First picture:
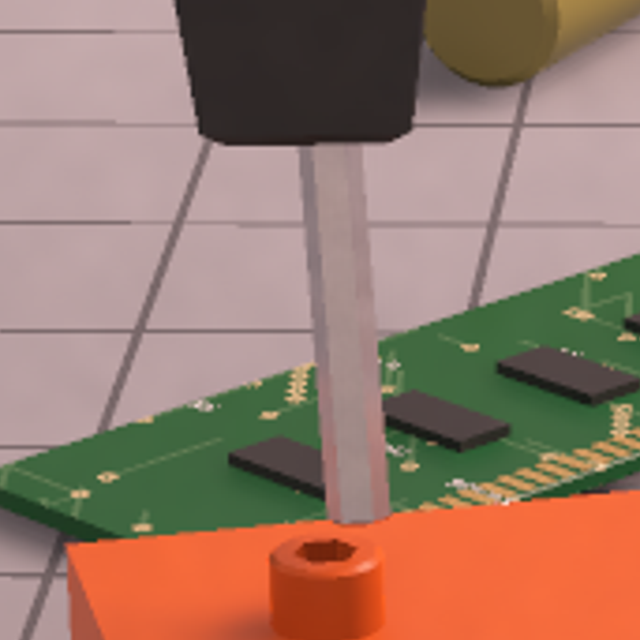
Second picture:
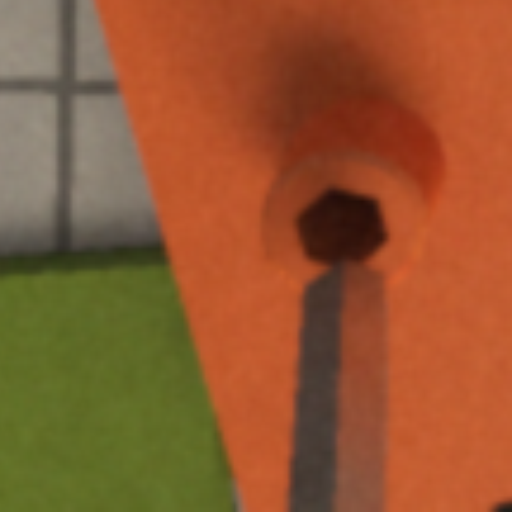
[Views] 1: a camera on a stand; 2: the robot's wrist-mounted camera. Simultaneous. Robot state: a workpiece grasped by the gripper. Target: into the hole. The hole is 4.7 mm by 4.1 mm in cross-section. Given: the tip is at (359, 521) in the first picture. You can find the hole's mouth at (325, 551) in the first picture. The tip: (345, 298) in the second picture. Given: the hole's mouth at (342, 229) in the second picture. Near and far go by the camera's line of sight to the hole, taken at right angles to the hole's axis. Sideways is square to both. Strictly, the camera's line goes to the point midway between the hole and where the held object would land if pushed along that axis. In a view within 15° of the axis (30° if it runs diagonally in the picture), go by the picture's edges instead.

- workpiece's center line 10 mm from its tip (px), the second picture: (341, 420)
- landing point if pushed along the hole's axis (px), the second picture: (354, 273)
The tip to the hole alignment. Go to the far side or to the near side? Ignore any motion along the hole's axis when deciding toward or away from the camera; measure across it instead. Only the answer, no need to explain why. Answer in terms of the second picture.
near side
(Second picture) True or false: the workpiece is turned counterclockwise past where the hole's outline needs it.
False
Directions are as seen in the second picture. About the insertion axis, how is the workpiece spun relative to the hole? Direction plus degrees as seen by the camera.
CW 12°
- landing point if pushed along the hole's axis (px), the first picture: (360, 548)
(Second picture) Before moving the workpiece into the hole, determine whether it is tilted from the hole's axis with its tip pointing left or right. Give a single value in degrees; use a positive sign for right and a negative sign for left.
-9
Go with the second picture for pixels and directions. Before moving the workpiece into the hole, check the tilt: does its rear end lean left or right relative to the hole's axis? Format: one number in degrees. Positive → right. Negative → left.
9
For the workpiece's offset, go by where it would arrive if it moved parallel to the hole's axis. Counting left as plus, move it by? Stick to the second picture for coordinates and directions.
1 mm
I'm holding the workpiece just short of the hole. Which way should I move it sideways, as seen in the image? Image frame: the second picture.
Left.
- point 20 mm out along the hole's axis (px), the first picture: (316, 278)
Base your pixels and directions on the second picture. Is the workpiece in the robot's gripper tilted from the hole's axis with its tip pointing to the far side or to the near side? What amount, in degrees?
7° to the far side
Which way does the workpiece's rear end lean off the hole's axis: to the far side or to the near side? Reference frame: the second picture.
near side
